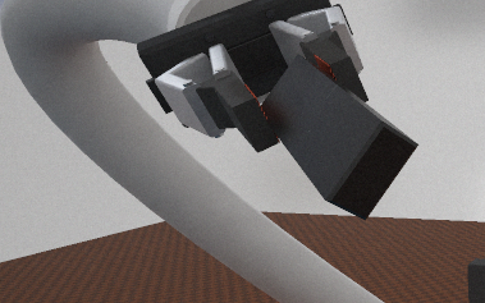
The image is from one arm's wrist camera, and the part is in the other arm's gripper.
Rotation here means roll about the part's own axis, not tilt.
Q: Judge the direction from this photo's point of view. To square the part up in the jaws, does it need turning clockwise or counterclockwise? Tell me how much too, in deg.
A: clockwise, 31.2°
